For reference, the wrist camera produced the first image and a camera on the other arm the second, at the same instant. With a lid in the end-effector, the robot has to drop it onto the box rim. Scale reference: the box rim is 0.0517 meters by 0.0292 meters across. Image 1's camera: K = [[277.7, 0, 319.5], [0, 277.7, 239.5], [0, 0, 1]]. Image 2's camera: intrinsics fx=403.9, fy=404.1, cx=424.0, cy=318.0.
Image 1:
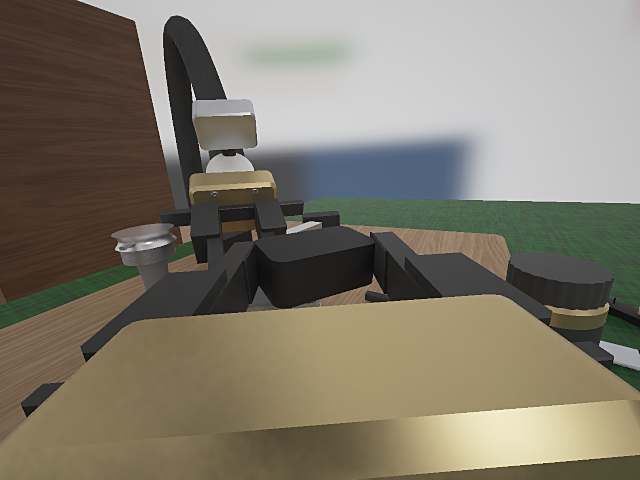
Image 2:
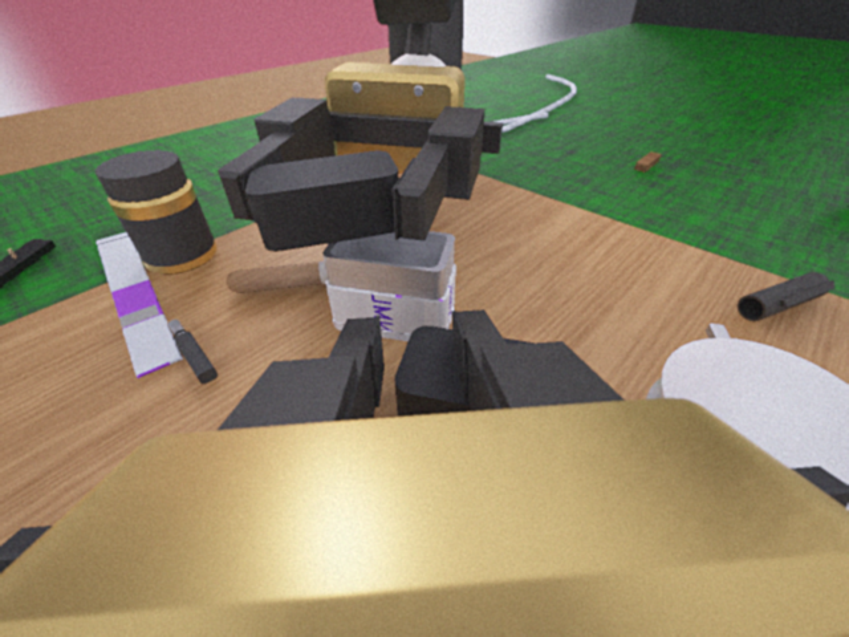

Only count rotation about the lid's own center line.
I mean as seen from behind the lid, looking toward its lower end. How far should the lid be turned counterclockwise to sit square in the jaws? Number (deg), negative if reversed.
-27
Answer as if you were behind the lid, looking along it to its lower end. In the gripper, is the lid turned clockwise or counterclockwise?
Counterclockwise
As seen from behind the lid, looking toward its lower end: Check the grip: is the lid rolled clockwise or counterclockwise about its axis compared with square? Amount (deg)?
Counterclockwise, 27 degrees
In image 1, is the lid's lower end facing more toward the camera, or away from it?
Away
